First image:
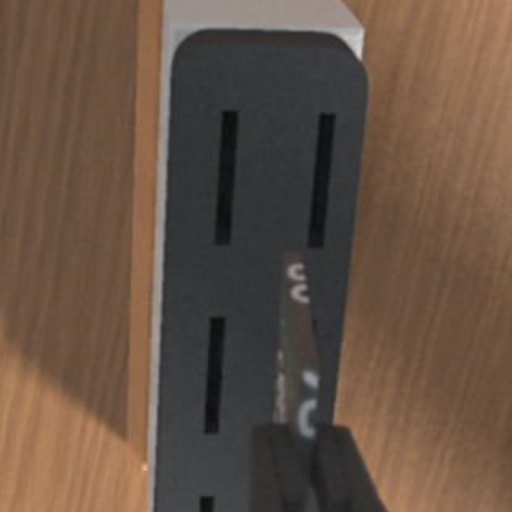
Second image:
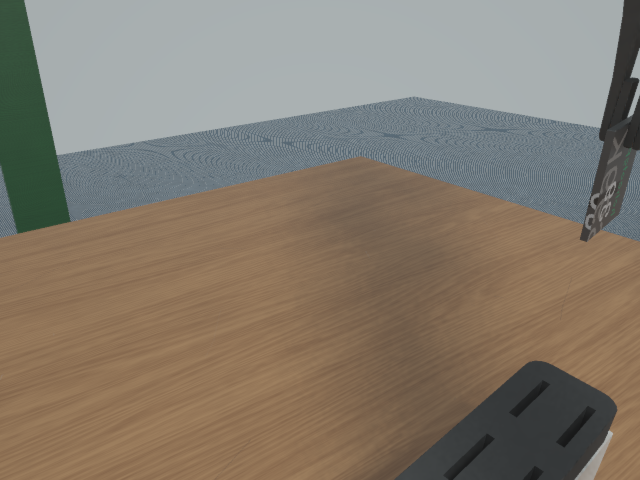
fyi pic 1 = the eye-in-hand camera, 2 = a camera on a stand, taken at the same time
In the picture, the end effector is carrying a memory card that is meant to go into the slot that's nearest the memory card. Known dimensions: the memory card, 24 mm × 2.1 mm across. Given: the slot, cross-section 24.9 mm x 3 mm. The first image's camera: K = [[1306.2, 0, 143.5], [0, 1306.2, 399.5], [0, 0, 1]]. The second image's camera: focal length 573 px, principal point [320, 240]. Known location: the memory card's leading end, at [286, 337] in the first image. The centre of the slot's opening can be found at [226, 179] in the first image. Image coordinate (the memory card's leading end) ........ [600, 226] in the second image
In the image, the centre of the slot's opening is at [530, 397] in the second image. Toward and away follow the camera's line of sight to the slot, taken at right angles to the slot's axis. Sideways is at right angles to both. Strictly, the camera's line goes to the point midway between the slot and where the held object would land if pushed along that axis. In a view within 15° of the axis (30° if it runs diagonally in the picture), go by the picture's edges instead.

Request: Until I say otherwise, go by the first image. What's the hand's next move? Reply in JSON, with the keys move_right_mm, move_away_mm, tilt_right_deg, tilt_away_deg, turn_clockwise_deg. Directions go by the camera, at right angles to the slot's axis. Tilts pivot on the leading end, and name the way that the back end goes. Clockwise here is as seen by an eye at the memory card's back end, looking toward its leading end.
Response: {"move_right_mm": -3.8, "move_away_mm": -1.0, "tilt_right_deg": 3, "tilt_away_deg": -2, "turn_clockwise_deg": 2}

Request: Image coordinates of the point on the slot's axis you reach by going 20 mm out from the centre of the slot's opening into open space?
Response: [233, 215]

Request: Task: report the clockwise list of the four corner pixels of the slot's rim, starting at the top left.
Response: [221, 110], [238, 110], [230, 246], [214, 245]

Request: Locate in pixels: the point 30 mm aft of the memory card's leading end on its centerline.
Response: [301, 458]

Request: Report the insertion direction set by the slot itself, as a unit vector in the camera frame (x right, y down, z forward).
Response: [0.00, -0.44, 0.90]

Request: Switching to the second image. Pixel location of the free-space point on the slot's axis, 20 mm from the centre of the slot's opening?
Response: [544, 353]

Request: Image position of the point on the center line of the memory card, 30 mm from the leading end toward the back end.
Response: [626, 127]

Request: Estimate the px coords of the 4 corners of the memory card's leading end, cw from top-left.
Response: [579, 240], [611, 212], [618, 214], [587, 242]

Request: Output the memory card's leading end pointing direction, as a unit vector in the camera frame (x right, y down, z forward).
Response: [0.00, 0.87, 0.49]

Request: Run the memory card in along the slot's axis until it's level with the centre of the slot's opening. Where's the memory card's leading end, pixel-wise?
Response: [540, 404]

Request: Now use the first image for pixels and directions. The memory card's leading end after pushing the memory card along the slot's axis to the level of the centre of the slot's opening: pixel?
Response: [248, 180]

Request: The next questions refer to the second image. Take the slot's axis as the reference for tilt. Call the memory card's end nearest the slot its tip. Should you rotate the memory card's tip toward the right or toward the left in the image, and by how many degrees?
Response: Toward the left, 3°

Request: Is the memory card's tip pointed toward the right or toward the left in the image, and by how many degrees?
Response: Toward the right, 3°

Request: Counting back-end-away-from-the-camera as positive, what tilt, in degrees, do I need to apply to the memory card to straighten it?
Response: 2 degrees

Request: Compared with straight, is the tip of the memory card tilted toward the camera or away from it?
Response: The tip is tilted 2° away from the camera.
